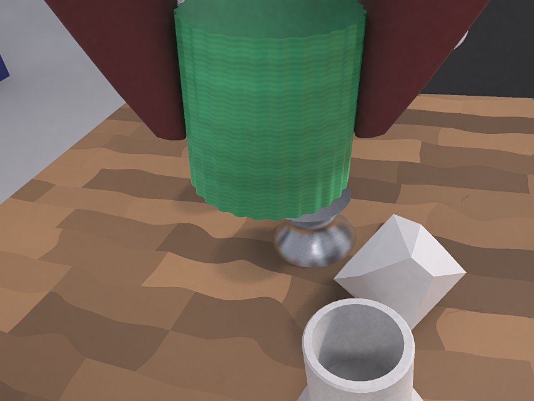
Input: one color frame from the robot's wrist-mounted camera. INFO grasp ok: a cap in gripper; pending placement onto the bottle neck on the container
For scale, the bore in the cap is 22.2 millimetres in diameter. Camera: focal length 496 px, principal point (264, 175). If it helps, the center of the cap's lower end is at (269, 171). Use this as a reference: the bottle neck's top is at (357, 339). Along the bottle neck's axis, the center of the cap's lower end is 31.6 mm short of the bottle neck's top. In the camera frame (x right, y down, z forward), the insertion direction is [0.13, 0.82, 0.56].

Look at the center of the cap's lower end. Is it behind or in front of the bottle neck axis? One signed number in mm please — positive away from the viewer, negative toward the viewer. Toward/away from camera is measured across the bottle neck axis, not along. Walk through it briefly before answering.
Bottom at (269, 171), bottle neck at (357, 339)
Gap along the axis ≈ 31.6 mm
Pushed straight on, it lands at (289, 299)
Its miss has a component of 45.6 px away from the viewer
Scale that way ≈ 4.22 px/mm
Offset = 45.6 / 4.22 = 10.8 mm
Answer: 10.8

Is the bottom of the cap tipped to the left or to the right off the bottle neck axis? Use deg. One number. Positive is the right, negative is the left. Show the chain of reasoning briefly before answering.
Bottom at (269, 171)
20 mm back along its center line: (269, 54)
If it were straight, that would be at (251, 56)
The difference has a component of 18.4 px to the right
At about 6.94 px/mm, that's 18.4 / 6.94 = 2.7 mm
Its back end leans asin(2.7 / 20) = 8° that way, so its bottom points to the left
Answer: -8

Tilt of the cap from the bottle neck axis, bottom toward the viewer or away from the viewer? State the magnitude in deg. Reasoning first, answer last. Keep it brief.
If it were straight, the cap would be seen about 56° from end-on
It's seen about 57° from end-on
Its back end leans 57 - 56 = 1° away from the viewer, so its bottom points toward the viewer
Answer: toward, 1°

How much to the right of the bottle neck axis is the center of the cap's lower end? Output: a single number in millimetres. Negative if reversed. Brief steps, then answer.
Bottom at (269, 171), bottle neck at (357, 339)
Gap along the axis ≈ 31.6 mm
Pushed straight on, it lands at (289, 299)
Its miss has a component of 62.5 px to the left
Scale that way ≈ 5.22 px/mm
Offset = 62.5 / 5.22 = 12.0 mm
Answer: -12.0

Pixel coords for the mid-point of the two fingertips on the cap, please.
(270, 131)

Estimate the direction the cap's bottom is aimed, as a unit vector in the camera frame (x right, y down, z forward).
[0.00, 0.83, 0.56]
